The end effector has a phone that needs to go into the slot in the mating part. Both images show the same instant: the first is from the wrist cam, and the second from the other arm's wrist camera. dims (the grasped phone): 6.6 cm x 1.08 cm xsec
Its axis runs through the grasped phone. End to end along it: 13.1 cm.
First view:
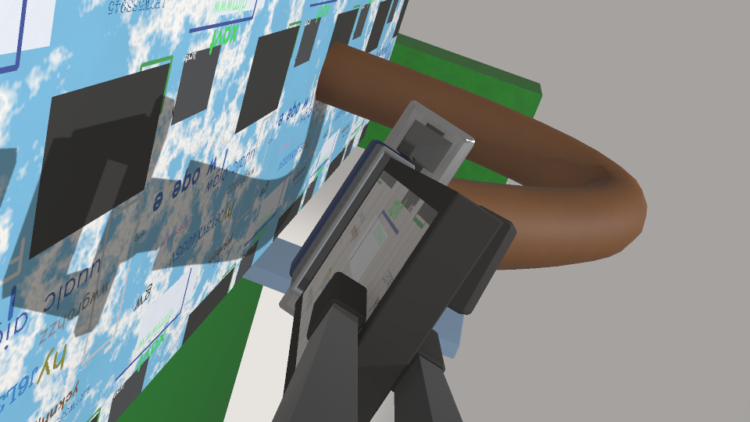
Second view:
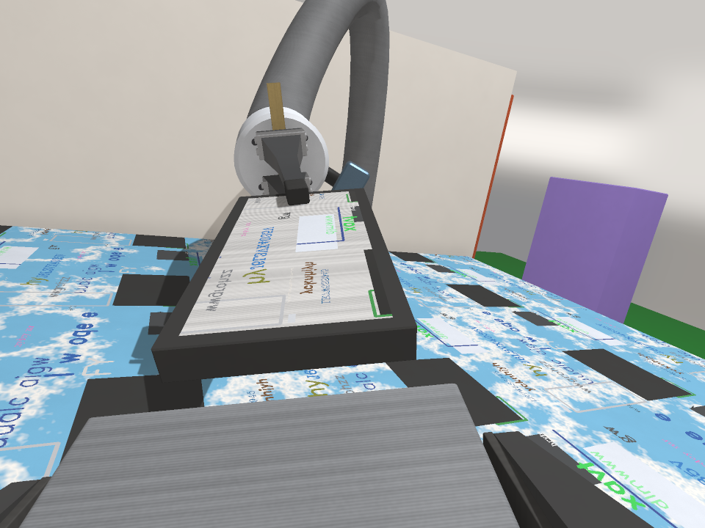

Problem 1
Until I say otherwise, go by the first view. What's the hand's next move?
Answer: It's lined up and straight, so guide it straight in.
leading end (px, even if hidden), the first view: (354, 238)
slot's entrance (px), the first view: (352, 228)
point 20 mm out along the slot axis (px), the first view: (354, 236)
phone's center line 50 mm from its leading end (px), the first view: (362, 264)
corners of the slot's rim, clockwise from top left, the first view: (384, 152), (408, 168), (320, 303), (296, 288)
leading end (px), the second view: (288, 355)
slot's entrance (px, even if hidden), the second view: (281, 428)
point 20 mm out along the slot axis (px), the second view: (287, 364)
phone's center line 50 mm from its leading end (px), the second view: (296, 268)
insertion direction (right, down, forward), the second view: [0.08, 0.43, -0.90]
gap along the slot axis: 23.5 mm
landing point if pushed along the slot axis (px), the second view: (281, 428)
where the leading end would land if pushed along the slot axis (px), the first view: (352, 228)
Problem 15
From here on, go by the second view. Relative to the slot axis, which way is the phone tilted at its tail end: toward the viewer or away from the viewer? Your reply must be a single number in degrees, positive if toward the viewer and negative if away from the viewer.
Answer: 0
